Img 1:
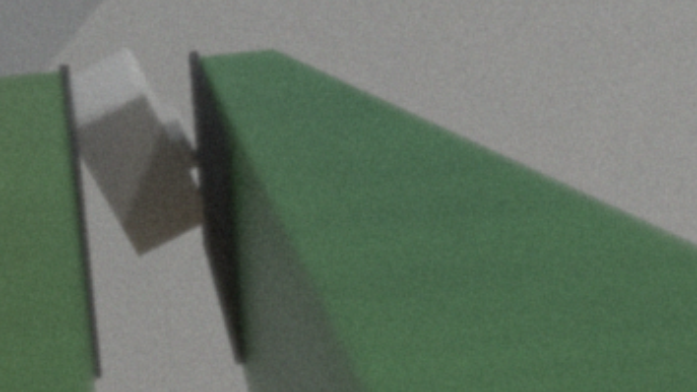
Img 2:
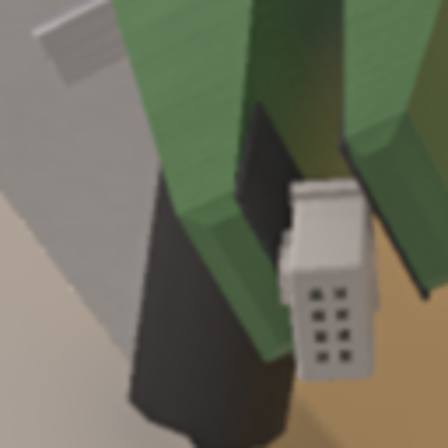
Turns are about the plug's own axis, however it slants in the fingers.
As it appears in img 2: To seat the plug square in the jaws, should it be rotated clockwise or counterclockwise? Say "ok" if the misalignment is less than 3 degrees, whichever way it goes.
counterclockwise
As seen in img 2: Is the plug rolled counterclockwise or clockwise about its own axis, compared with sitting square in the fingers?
clockwise
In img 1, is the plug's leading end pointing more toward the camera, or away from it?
away
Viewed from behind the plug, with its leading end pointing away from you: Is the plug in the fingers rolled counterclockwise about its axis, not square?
yes
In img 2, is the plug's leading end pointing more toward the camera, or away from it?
toward
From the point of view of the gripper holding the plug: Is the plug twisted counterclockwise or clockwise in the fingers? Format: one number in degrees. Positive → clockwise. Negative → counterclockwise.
-23
